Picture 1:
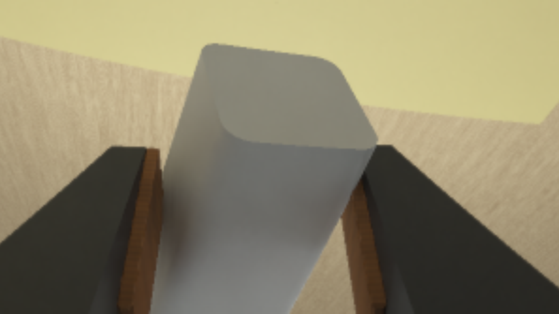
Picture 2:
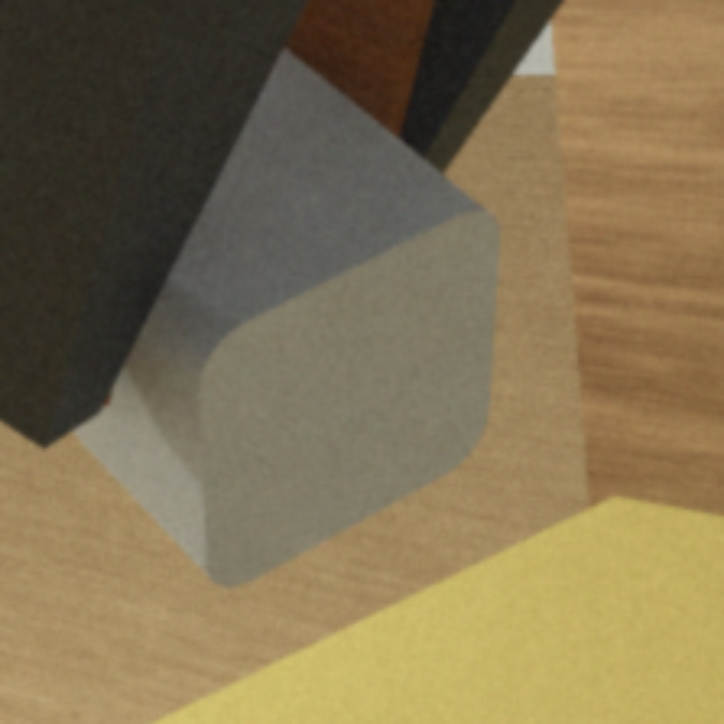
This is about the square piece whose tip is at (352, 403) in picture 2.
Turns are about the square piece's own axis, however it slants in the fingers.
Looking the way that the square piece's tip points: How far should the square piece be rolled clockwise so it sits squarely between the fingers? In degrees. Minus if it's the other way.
-13
